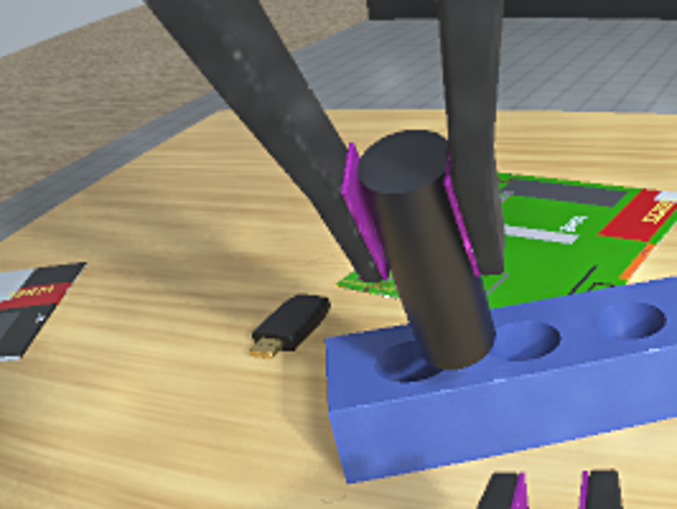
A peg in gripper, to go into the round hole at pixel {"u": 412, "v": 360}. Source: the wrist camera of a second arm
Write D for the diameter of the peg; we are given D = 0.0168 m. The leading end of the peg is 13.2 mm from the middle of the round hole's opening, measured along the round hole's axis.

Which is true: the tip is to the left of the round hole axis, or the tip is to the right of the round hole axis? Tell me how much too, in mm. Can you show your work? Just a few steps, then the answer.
Tip at [456, 337], round hole at [412, 360]
Gap along the axis ≈ 13.2 mm
Pushed straight in, it lands at [464, 389]
Its miss has a component of 46.0 px to the right
Scale that way ≈ 4.44 px/mm
Offset = 46.0 / 4.44 = 10.4 mm
Answer: 10.4 mm right

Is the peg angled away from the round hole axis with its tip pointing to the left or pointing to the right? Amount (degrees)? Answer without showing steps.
6° right

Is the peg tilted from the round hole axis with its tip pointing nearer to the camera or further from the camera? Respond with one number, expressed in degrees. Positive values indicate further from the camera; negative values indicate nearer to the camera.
20

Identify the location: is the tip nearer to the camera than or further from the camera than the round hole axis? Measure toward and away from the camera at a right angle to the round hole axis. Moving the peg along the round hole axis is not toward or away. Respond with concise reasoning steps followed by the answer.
Tip at [456, 337], round hole at [412, 360]
Gap along the axis ≈ 13.2 mm
Pushed straight in, it lands at [464, 389]
Its miss has a component of 36.8 px nearer to the camera
Scale that way ≈ 2.41 px/mm
Offset = 36.8 / 2.41 = 15.3 mm
Answer: nearer

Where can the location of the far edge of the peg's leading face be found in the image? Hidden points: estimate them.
[449, 308]

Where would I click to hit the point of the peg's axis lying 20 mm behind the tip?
[436, 273]

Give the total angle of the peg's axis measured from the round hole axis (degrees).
21
